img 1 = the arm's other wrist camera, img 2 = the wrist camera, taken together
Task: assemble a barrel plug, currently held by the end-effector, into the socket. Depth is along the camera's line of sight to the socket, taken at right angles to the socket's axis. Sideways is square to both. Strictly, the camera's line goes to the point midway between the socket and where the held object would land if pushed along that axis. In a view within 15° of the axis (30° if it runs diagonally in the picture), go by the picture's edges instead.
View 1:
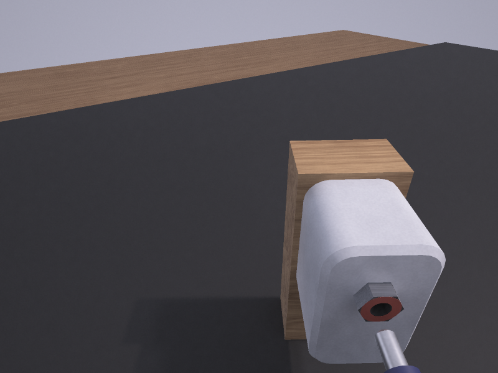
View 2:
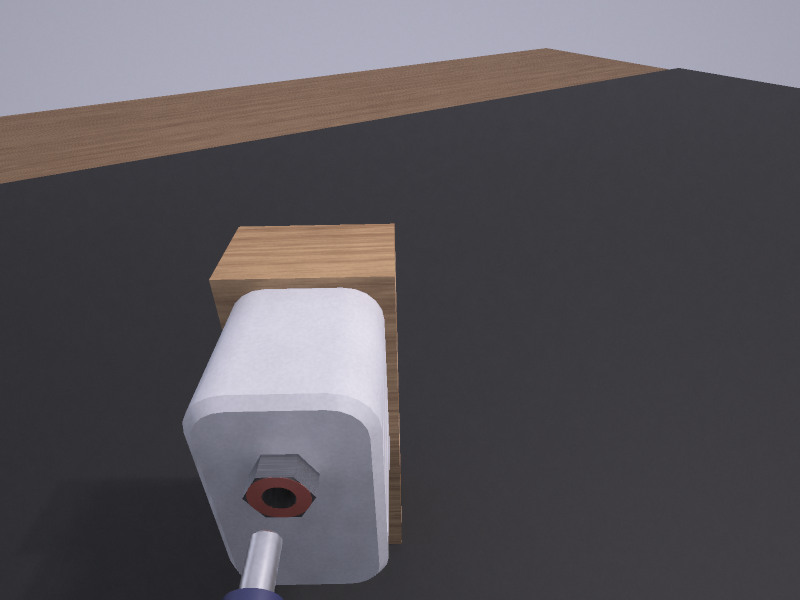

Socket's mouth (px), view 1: (381, 309)
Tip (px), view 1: (383, 333)
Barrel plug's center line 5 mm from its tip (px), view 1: (390, 351)
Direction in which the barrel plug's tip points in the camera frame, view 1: [-0.03, -0.56, 0.83]
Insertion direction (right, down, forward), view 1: [-0.01, -0.56, 0.83]
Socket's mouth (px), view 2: (279, 498)
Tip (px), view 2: (267, 535)
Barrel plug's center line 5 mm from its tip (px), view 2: (261, 564)
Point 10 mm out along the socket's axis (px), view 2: (267, 551)
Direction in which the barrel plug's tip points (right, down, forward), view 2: [-0.03, -0.56, 0.83]
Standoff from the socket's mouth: 6 mm
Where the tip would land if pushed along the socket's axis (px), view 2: (274, 503)
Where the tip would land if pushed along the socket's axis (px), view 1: (375, 313)
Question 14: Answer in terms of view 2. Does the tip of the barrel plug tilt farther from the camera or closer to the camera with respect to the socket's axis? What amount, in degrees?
0.1° closer
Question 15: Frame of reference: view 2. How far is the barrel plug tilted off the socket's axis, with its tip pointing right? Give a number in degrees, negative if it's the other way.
-1.1
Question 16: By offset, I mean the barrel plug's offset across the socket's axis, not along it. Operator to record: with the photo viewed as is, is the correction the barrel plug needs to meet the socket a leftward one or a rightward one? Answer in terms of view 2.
Rightward
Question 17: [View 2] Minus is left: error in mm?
-1 mm
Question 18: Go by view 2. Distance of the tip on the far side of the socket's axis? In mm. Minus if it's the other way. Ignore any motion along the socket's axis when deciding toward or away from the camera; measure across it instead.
2
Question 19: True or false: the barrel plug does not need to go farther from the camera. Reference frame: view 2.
True
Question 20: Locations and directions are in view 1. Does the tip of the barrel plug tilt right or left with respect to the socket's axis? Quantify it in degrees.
0.8° left
